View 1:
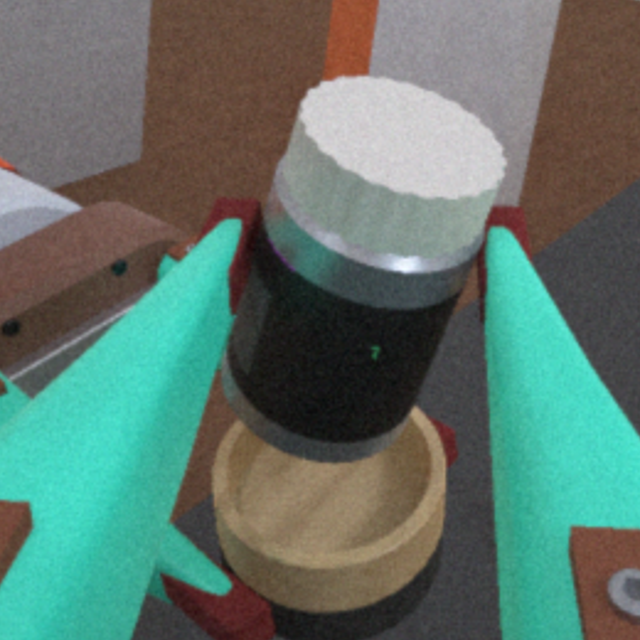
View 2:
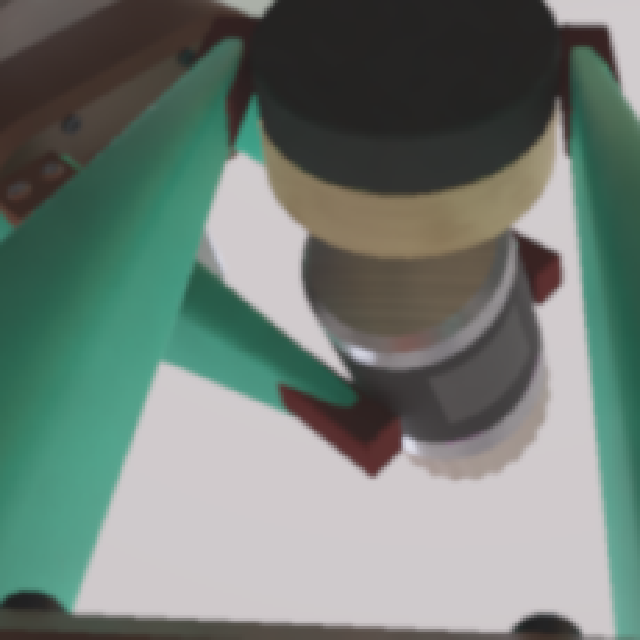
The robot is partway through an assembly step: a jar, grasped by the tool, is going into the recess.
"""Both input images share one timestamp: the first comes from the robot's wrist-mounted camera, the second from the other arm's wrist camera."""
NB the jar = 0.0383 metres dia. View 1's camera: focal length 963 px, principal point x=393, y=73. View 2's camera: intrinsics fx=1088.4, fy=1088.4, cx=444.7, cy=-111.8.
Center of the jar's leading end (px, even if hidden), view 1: x=315, y=388
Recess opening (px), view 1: x=329, y=462
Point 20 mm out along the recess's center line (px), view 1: x=326, y=390
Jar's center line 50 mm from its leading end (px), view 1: x=385, y=186
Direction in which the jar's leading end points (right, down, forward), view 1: [-0.28, 0.85, 0.45]
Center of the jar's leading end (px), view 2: x=401, y=242
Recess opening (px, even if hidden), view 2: x=410, y=146
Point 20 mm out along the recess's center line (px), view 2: x=414, y=231
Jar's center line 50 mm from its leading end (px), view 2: x=456, y=366
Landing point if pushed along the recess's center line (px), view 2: x=396, y=149
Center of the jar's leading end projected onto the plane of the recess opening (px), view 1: x=319, y=466
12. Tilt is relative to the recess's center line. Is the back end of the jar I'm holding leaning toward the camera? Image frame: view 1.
Yes.
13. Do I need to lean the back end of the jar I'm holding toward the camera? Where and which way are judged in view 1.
No.
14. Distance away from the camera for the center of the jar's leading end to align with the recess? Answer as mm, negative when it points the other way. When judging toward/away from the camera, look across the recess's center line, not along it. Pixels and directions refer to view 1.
0.9
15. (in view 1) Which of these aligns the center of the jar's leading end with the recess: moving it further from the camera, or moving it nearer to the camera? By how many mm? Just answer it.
Further, 0.9 mm
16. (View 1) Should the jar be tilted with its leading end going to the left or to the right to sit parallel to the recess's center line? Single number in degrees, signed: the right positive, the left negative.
16
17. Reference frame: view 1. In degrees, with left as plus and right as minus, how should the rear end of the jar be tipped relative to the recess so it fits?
+16°
